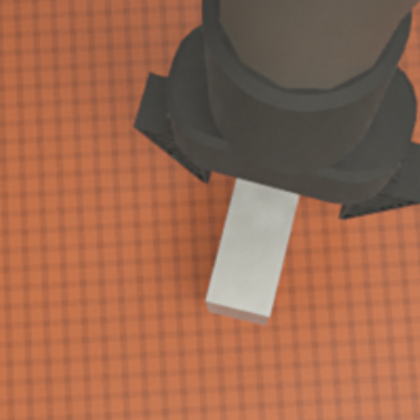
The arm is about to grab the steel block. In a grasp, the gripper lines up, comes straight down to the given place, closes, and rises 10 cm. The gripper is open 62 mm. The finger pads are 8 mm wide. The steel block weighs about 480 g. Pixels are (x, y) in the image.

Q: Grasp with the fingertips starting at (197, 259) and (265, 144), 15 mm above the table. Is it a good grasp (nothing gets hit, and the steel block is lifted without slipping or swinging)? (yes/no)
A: no
